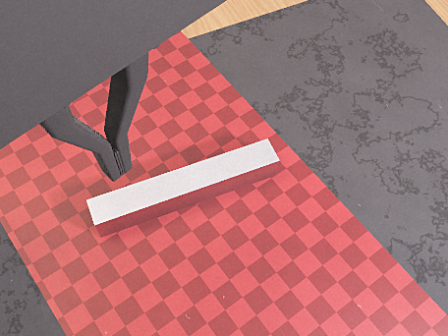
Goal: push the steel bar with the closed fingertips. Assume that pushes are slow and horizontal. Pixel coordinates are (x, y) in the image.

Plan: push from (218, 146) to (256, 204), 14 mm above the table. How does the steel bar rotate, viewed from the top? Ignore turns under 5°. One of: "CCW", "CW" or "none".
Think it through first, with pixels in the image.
In the image, it goes mostly down.
The center of mass is at (185, 187).
The push's line passes right of the center of mass.
Pushing down, right of the center of mass, turns it clockwise.
Answer: CW
